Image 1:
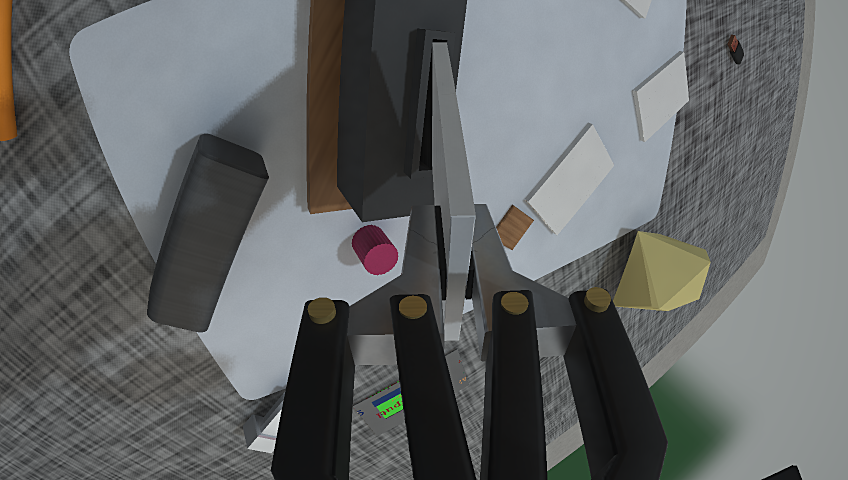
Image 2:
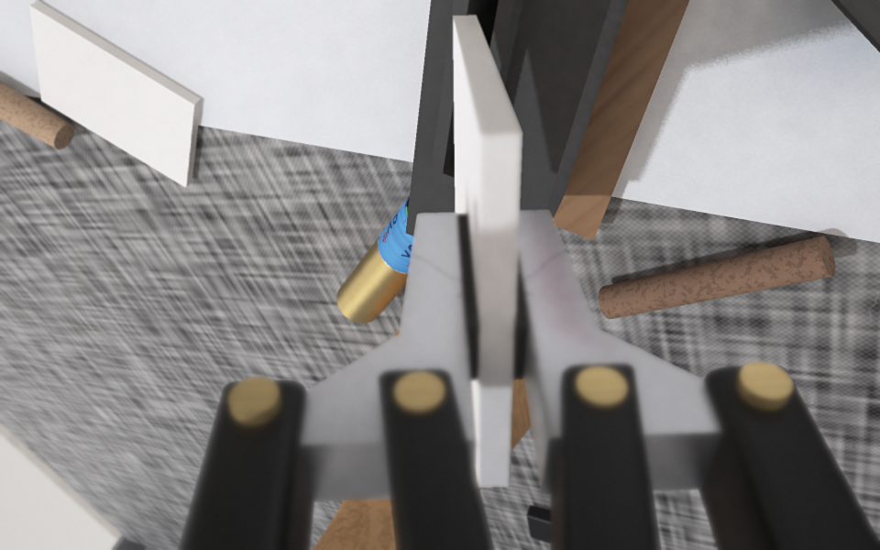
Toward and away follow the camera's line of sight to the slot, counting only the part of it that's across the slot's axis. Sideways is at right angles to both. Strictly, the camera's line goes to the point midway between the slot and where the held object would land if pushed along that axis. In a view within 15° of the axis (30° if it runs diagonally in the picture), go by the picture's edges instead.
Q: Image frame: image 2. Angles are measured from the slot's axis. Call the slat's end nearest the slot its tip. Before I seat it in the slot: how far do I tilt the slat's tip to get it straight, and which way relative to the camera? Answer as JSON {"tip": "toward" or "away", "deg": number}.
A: {"tip": "toward", "deg": 27.7}
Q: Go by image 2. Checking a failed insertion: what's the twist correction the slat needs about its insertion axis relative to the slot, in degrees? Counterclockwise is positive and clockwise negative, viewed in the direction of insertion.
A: -11.6°
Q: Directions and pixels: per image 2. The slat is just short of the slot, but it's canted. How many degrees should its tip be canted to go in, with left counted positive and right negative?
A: -12.1°
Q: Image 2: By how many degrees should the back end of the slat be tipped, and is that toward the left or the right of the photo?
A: 12.1°, toward the left.
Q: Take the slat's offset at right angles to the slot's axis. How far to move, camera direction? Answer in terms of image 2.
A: 1 mm toward the camera.
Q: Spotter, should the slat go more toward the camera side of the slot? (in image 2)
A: Yes
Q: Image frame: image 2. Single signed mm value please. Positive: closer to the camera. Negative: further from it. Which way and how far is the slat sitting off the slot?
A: -1
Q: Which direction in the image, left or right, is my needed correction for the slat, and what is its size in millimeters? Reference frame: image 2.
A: Left, 5 mm
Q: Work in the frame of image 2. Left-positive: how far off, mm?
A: -5 mm
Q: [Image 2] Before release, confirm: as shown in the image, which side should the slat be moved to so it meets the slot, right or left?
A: Left
